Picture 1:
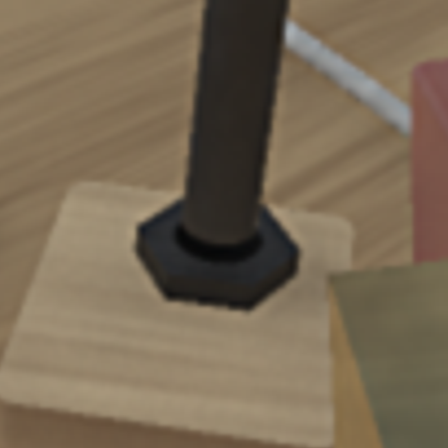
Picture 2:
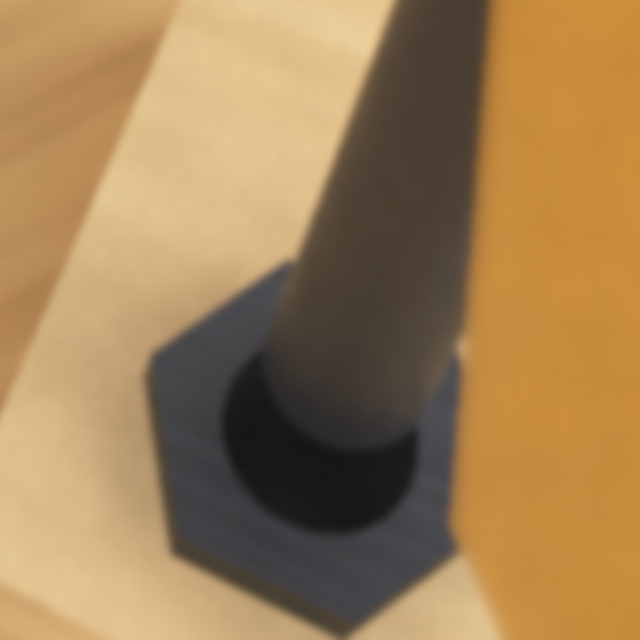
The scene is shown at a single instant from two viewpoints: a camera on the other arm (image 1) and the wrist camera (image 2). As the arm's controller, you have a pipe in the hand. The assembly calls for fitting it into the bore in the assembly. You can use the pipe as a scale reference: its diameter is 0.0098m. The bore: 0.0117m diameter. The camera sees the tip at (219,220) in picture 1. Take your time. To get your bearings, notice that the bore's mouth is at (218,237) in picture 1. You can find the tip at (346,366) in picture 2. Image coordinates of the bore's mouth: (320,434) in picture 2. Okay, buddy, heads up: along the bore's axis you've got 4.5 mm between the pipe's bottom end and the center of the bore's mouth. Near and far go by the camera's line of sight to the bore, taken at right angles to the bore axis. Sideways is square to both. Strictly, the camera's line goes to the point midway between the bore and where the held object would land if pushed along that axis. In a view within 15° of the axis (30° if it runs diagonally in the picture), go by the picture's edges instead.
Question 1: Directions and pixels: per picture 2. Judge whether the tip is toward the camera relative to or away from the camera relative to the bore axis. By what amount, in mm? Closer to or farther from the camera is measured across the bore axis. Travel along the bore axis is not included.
Away, 2.8 mm
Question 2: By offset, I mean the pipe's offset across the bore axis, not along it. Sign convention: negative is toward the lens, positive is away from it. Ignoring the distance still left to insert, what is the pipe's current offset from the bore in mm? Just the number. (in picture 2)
2.8
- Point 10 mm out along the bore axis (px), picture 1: (225,171)
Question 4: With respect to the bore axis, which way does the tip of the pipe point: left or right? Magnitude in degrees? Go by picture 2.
Right, 1°
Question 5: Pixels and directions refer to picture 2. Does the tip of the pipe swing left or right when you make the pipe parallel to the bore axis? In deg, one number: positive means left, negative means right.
1
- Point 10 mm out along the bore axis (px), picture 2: (348,379)
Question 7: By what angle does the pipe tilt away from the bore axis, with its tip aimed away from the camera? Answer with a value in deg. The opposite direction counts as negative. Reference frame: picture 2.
-2
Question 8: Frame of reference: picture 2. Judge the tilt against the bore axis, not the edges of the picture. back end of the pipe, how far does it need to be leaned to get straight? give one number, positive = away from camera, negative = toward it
-2°
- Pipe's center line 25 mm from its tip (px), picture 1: (241,45)
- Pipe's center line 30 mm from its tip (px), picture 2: (444,149)
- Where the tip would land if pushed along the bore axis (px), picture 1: (216,249)
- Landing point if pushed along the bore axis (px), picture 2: (334,391)
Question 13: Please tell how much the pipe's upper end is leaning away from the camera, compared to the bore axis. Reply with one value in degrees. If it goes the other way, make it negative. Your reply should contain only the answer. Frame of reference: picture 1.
-2
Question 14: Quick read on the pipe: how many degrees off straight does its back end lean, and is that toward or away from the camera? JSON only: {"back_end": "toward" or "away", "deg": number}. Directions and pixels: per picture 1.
{"back_end": "toward", "deg": 2}
